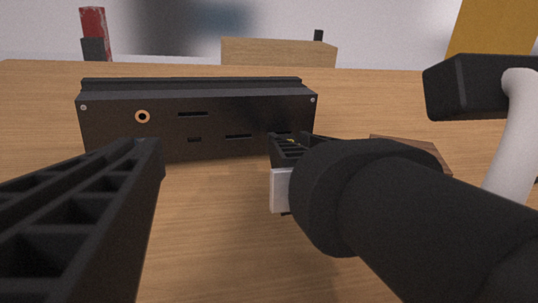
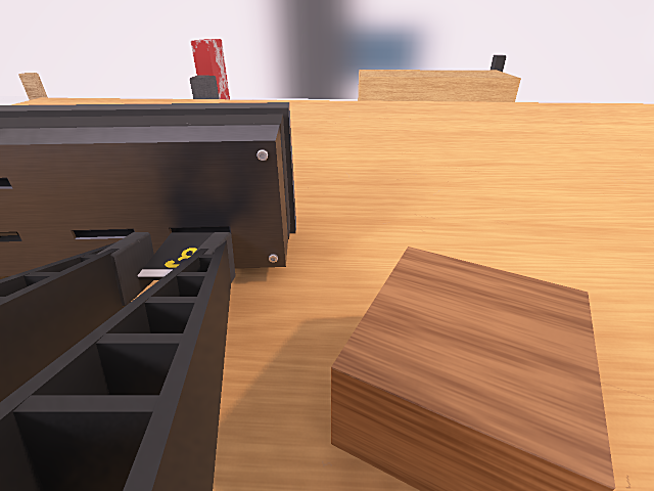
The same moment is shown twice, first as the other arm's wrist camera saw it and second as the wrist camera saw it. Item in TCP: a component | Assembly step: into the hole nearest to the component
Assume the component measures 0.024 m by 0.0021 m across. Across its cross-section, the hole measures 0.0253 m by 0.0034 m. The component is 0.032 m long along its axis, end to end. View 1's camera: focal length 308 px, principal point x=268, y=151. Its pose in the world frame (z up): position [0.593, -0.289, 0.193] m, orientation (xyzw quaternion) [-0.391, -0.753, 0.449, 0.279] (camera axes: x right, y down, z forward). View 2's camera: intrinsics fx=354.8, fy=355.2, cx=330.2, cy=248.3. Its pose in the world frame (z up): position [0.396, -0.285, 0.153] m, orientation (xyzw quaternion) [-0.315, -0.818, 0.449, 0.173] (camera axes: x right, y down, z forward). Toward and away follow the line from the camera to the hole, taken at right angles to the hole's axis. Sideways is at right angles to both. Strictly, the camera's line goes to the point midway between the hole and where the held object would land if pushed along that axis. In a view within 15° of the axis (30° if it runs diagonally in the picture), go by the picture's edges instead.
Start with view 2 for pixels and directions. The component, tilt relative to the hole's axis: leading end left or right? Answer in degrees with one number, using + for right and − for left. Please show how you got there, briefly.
Leading end at x=199, y=234
20 mm back along its center line: x=183, y=259
If it were straight, that would be at x=186, y=260
The difference has a component of 3.1 px left
At about 2.74 px/mm, that's 3.1 / 2.74 = 1.1 mm
Its tail end leans asin(1.1 / 20) = 3° that way, so its leading end points right
=> 3
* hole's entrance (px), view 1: x=279, y=133
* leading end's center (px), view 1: x=280, y=135
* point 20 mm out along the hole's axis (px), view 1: x=287, y=142
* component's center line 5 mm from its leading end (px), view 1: x=282, y=137
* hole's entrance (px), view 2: x=200, y=231
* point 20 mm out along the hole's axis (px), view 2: x=187, y=256
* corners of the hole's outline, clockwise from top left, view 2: x=170, y=228, x=228, y=227, x=230, y=233, x=172, y=235
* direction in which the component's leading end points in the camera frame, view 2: [0.00, -0.53, 0.85]
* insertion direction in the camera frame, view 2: [-0.06, -0.54, 0.84]
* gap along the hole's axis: 2.4 mm
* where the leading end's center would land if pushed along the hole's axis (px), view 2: x=200, y=231
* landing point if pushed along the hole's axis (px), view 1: x=280, y=134
